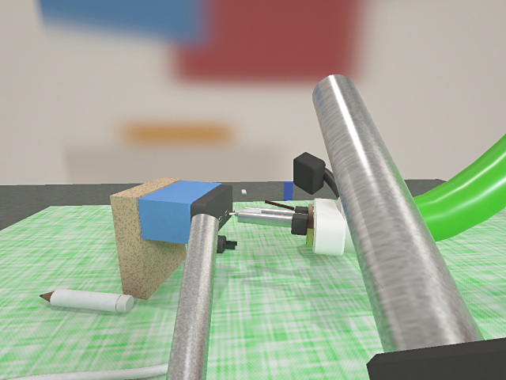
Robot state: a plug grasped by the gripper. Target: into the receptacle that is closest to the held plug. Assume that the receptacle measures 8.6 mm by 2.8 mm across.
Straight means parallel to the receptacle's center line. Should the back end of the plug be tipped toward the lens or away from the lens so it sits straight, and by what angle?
Toward the lens, 25°
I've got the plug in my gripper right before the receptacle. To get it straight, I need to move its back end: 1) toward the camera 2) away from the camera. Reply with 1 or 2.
1
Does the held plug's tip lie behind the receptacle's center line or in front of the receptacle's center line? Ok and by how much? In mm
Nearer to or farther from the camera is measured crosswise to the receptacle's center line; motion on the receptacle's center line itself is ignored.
Unclear from this view: somewhere between 8.0 mm in front and 8.0 mm behind. A closer look or another angle would help.
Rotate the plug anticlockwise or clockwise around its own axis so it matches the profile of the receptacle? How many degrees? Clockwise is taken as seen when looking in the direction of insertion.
Hard to tell from this view: probably between 49° clockwise and 15° anticlockwise. A closer look or another angle would help.
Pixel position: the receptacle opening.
[226, 212]
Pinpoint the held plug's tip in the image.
[228, 213]
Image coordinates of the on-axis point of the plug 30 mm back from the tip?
[254, 211]
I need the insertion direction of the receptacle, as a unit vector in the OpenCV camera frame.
[-0.97, -0.07, 0.21]
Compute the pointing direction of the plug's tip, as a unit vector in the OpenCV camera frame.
[-0.97, 0.04, -0.23]
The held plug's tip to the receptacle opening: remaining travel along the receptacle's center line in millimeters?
1.9 mm
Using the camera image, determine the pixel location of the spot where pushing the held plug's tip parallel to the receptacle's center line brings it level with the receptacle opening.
[227, 213]
